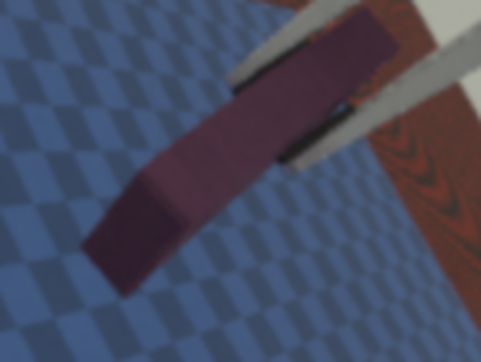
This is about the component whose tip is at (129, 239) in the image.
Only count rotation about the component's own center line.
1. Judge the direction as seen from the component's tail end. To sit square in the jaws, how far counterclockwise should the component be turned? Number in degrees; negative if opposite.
9
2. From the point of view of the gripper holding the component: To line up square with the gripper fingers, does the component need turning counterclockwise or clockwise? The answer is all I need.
Counterclockwise
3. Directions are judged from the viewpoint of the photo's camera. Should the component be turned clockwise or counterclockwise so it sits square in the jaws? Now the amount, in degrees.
Clockwise, 9 deg
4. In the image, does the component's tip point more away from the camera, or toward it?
Toward
